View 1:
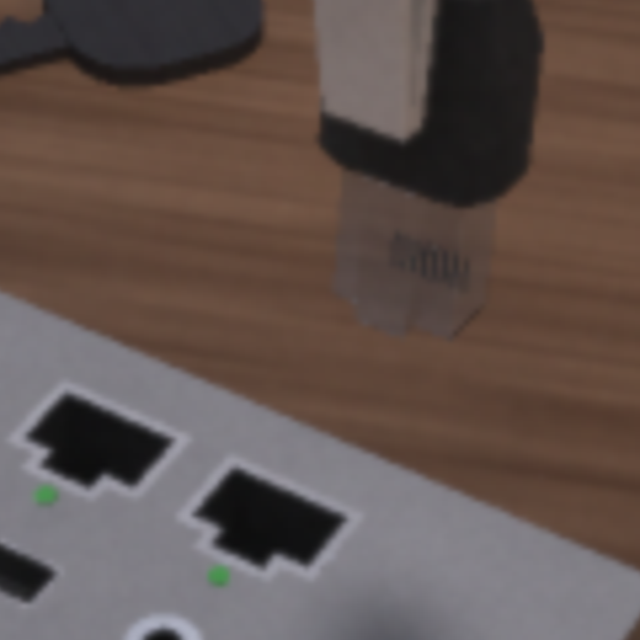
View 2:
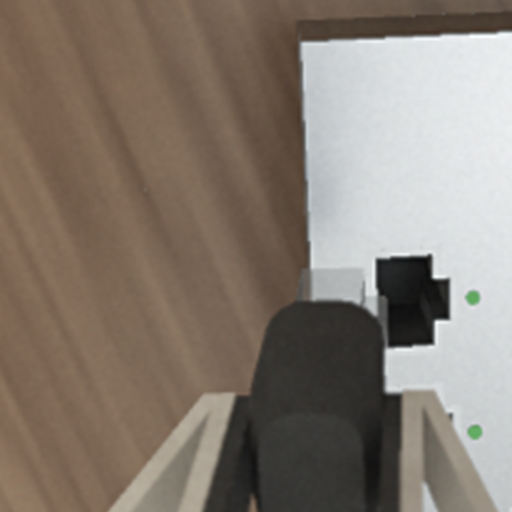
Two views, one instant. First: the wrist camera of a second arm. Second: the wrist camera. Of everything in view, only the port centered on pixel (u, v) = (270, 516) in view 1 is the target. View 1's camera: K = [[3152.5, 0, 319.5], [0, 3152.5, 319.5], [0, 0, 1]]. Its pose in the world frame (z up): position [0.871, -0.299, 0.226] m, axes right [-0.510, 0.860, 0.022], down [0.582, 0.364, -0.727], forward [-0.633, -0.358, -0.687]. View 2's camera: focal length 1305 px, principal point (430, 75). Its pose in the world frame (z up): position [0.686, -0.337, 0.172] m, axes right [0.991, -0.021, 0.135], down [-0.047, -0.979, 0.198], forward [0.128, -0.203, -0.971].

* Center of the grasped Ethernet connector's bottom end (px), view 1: (409, 300)
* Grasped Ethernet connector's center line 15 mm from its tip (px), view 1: (423, 156)
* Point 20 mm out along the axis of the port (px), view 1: (272, 357)
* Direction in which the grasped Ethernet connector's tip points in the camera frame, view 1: [-0.06, 0.80, 0.59]
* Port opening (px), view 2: (405, 301)
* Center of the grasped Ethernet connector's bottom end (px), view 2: (335, 317)
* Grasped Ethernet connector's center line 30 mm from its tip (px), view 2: (315, 462)
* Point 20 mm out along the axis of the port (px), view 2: (425, 367)
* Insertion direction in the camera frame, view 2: [-0.13, -0.20, 0.97]
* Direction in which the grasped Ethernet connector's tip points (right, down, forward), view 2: [-0.01, -0.23, 0.97]
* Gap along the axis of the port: 22.6 mm
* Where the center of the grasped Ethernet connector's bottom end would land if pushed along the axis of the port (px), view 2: (323, 248)
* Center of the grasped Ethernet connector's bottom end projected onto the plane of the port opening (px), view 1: (399, 481)
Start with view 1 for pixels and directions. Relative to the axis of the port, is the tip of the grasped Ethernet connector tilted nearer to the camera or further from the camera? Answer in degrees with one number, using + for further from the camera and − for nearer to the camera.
-7
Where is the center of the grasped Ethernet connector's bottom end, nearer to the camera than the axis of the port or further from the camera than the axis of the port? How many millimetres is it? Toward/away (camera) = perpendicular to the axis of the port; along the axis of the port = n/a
Further, 5.0 mm
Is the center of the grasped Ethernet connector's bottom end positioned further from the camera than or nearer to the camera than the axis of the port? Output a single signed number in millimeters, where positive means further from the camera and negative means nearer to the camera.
5.0
